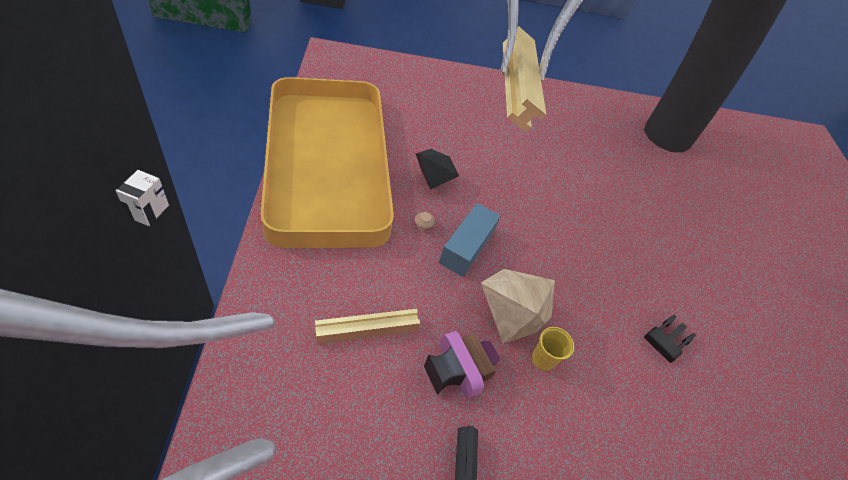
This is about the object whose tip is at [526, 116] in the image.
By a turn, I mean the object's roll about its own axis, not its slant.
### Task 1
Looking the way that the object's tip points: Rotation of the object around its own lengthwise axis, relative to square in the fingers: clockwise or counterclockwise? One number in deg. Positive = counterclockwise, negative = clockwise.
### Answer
28
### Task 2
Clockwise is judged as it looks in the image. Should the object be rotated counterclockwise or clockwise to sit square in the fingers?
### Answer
counterclockwise
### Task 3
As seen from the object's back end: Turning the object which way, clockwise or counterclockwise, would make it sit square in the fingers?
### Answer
clockwise
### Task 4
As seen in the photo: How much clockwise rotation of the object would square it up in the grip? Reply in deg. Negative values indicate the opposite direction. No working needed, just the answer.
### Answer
-28
